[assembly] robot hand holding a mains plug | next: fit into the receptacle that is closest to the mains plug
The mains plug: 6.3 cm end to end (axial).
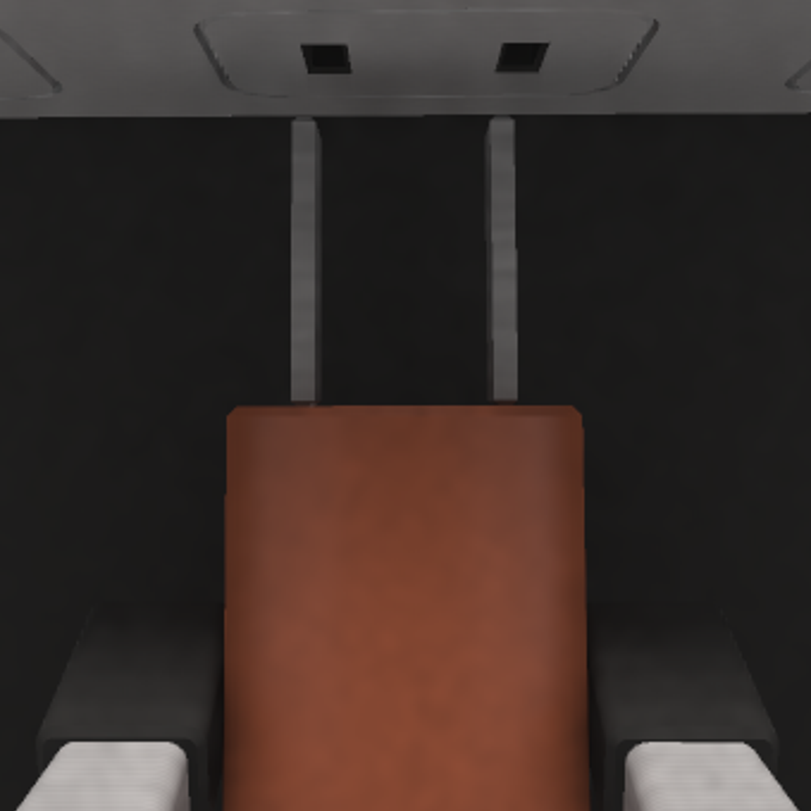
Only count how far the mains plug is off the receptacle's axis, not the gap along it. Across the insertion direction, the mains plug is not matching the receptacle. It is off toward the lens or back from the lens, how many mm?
Back from the lens, 2 mm.
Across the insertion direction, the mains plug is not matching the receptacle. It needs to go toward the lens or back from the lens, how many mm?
Toward the lens, 2 mm.
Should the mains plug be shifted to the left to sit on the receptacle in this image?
No
